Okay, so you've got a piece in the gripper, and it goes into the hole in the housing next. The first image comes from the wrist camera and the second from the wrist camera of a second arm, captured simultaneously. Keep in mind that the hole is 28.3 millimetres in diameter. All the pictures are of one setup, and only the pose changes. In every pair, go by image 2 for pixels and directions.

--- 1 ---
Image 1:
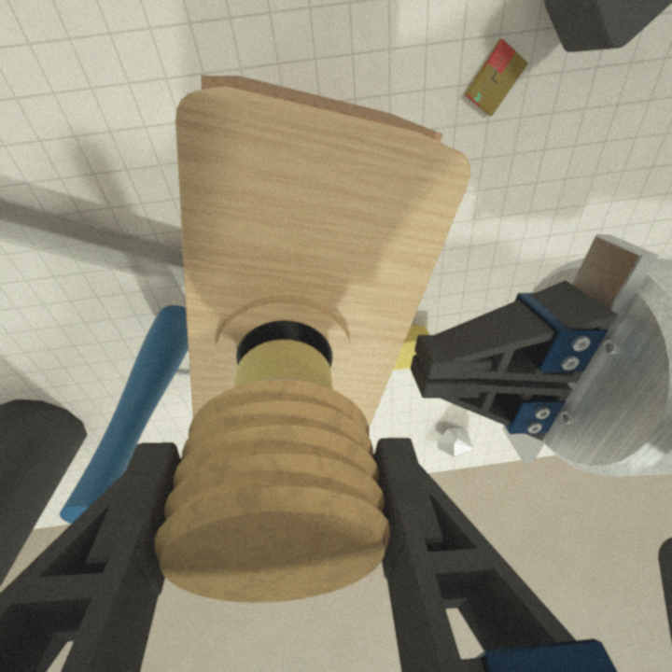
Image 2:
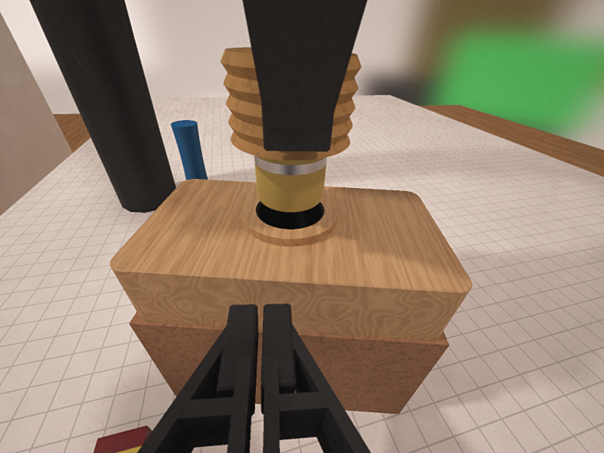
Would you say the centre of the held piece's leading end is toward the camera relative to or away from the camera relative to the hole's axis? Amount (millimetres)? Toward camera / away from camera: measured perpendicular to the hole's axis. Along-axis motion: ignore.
0 mm

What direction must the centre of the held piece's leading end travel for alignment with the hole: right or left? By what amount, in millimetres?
0 mm

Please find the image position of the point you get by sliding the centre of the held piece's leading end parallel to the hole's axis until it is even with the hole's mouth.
(290, 208)

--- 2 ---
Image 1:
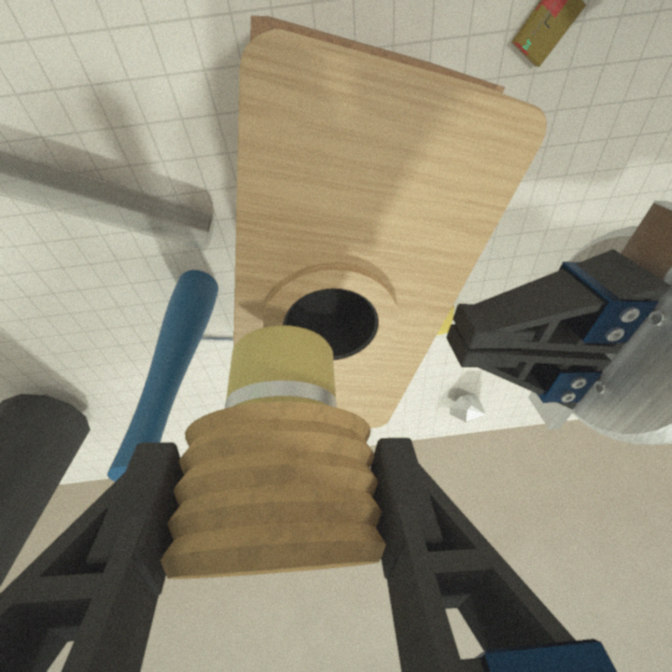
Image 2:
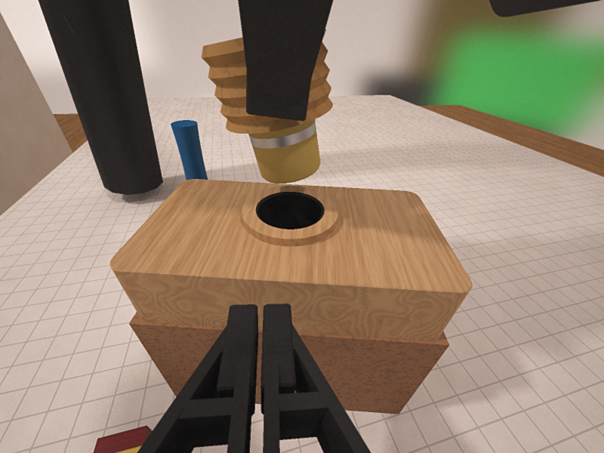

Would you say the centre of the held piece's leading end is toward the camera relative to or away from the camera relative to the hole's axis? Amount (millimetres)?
Away, 15 mm

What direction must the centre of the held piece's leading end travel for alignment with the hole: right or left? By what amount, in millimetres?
0 mm

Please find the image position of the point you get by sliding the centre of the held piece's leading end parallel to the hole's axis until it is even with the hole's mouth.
(290, 192)

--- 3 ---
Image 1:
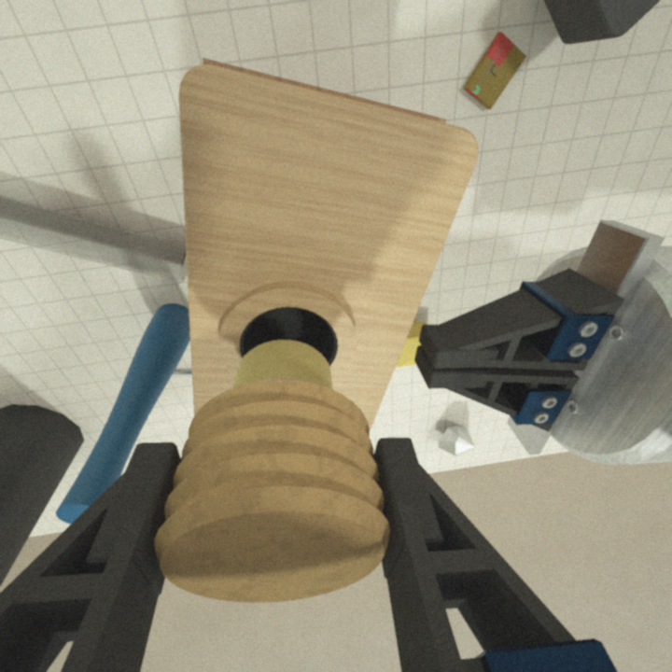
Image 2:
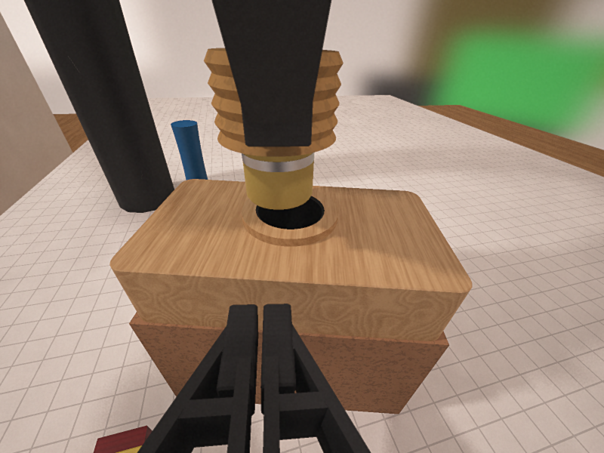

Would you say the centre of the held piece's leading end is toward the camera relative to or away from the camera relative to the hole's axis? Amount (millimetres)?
Away, 1 mm

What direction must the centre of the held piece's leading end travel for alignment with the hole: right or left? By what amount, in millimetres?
Right, 5 mm

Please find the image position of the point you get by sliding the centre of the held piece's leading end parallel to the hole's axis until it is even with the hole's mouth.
(280, 206)

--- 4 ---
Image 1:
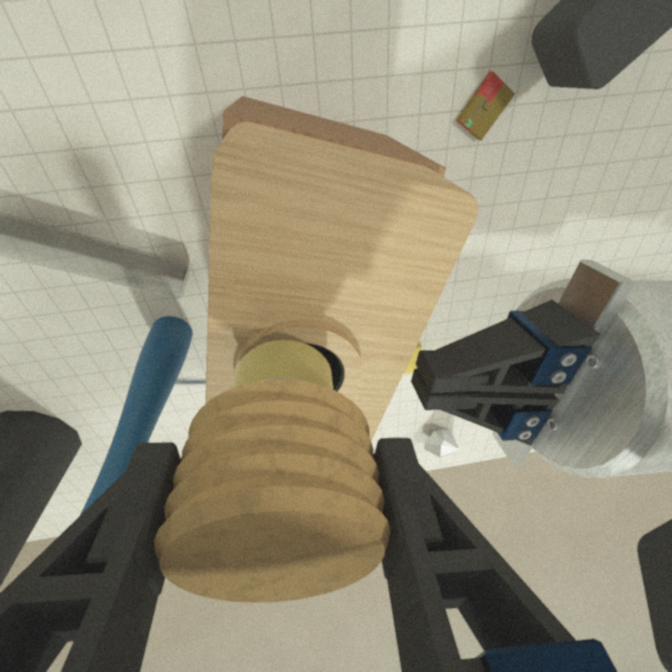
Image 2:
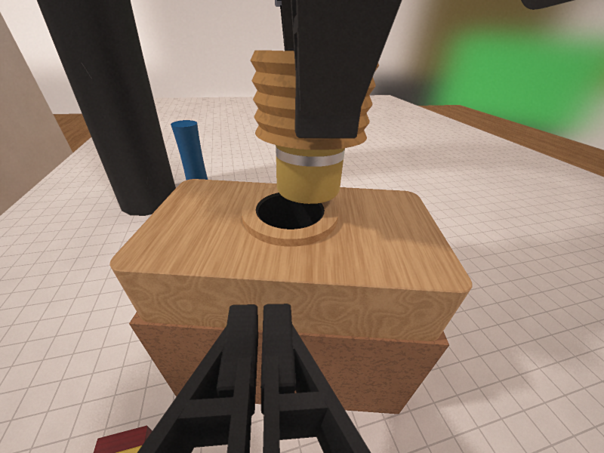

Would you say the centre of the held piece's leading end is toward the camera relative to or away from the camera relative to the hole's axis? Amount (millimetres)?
Away, 6 mm

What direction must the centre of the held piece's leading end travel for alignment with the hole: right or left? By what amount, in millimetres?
Left, 8 mm

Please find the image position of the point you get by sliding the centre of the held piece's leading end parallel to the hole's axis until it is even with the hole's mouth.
(307, 201)
